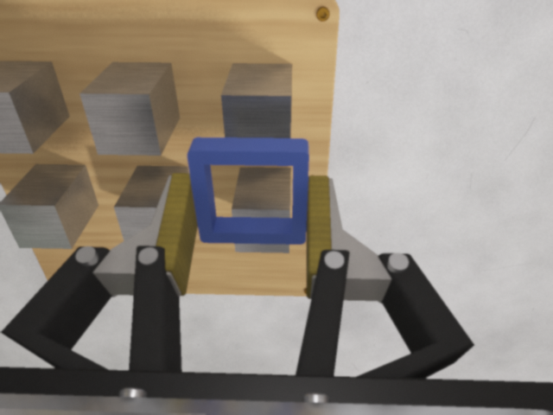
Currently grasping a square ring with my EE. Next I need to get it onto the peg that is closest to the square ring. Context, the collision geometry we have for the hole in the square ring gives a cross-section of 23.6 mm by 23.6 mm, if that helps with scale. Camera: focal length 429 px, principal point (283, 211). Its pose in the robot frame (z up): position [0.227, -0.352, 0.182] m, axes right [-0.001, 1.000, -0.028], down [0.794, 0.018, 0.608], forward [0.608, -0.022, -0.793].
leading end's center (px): (252, 185)
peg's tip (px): (257, 127)
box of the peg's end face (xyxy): [220, 95, 291, 157]
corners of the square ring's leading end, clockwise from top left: (191, 136), (308, 138), (305, 228), (204, 226)
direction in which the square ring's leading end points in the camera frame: [0.02, -0.61, 0.79]
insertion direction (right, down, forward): [0.03, -0.61, 0.79]
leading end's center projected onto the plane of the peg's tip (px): (256, 159)
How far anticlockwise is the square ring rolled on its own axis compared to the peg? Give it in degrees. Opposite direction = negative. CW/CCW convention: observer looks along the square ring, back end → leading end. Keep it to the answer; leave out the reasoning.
0
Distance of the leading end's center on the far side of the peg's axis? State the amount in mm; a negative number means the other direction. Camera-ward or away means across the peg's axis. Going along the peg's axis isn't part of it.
11
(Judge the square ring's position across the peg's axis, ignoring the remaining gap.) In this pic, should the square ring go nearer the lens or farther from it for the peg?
Nearer
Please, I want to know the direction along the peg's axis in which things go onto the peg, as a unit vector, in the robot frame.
[0.00, 0.00, -1.00]
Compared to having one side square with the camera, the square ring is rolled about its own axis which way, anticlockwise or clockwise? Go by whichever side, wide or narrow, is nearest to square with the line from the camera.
anticlockwise
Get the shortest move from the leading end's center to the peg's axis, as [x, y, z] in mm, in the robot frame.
[-11.3, 0.6, 0.0]
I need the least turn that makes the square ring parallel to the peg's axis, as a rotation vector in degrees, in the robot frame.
[0, 0, 0]
